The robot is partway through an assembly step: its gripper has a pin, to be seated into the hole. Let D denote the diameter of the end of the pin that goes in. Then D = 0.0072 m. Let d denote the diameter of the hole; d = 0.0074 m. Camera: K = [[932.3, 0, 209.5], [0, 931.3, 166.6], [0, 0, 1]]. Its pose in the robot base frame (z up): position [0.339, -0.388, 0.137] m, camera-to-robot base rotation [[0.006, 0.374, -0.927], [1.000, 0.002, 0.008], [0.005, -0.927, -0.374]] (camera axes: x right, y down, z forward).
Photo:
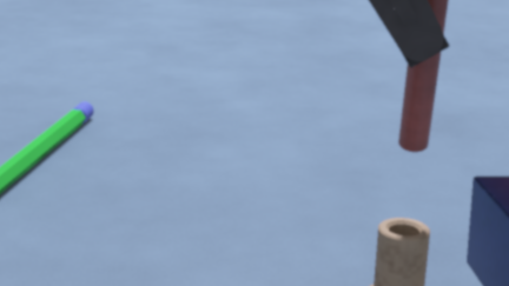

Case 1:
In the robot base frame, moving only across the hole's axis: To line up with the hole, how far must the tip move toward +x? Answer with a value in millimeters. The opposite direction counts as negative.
+5.8
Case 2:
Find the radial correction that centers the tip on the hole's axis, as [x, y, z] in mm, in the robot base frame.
[5.8, -1.7, 0.0]
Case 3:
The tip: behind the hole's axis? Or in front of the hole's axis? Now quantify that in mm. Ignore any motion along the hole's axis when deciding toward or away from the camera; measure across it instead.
behind, 6.0 mm
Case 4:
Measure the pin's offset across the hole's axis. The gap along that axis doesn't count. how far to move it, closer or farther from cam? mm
closer, 6.0 mm
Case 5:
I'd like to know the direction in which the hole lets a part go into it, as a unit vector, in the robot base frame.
[0.00, 0.00, -1.00]
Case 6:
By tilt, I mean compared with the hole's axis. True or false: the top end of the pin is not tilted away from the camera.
True
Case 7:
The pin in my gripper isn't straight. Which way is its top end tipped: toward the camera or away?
Toward the camera.
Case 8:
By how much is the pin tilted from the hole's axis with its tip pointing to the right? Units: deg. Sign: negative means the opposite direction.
-1
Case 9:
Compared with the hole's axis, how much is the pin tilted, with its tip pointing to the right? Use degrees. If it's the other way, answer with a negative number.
-1
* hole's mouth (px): [404, 227]
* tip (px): [413, 143]
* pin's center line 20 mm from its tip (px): [422, 74]
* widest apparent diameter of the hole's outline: 31 px
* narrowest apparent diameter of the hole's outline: 13 px
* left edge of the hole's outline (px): [388, 226]
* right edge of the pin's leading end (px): [428, 144]
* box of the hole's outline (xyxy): [388, 221, 419, 234]
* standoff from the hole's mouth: 20.0 mm
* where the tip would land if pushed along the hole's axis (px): [406, 217]
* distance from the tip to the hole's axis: 6.0 mm
